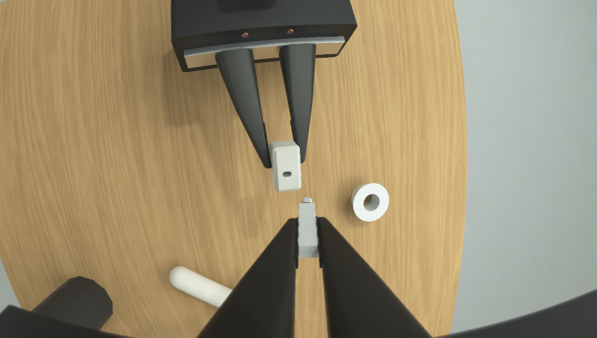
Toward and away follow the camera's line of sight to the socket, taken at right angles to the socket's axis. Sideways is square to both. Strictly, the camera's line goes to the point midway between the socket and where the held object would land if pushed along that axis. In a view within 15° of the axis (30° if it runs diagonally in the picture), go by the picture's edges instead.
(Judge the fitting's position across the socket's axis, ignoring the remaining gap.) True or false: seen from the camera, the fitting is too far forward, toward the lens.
True

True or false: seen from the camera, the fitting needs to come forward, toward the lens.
False

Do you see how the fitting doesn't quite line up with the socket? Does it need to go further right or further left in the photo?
It needs to go further left.

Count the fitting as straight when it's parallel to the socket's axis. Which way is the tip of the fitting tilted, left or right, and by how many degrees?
Right, 12 degrees

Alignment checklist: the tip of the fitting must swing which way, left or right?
left
